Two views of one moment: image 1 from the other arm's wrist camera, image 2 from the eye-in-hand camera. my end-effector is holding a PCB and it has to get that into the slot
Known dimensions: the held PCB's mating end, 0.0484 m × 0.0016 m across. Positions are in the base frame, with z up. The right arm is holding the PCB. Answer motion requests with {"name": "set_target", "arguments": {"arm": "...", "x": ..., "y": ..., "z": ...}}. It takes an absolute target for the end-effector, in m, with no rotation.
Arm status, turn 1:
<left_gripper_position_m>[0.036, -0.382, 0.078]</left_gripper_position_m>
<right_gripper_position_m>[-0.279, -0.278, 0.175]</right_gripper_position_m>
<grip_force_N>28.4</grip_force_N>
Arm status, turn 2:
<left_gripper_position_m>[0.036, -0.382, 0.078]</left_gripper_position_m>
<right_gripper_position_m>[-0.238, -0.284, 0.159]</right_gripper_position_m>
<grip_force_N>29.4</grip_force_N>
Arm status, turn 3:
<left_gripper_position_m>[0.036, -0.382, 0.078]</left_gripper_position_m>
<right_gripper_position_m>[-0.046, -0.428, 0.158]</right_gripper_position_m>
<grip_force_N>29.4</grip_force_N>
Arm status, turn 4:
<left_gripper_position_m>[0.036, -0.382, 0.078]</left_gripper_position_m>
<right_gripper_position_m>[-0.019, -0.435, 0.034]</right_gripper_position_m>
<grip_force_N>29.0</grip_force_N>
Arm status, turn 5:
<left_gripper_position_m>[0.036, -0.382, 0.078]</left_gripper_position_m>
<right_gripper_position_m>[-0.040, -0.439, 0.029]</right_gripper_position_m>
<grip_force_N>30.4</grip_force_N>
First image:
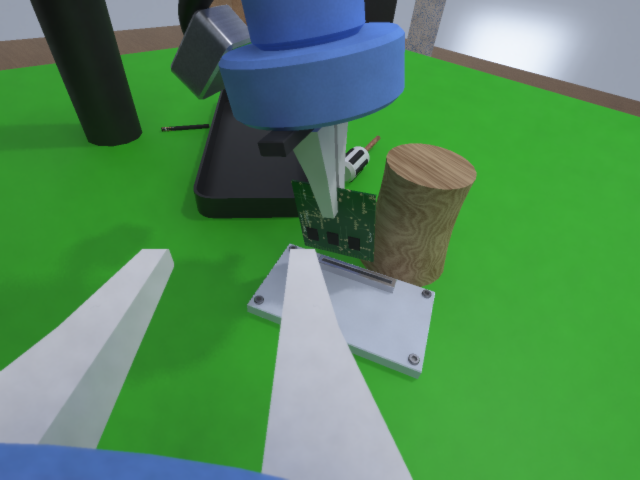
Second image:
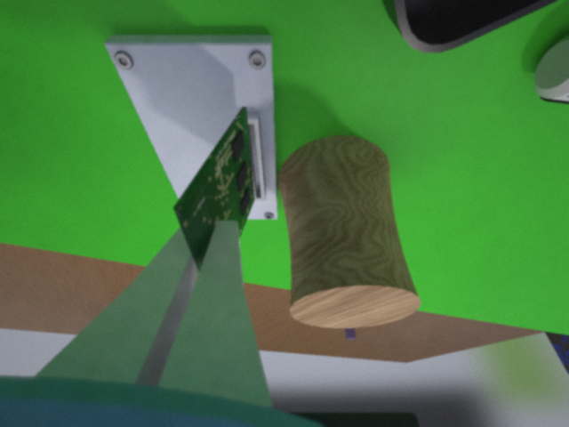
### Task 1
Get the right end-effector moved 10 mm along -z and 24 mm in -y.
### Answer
{"name": "set_target", "arguments": {"arm": "right", "x": -0.040, "y": -0.463, "z": 0.019}}
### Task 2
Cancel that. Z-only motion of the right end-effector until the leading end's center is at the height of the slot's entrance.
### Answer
{"name": "set_target", "arguments": {"arm": "right", "x": -0.040, "y": -0.439, "z": 0.018}}
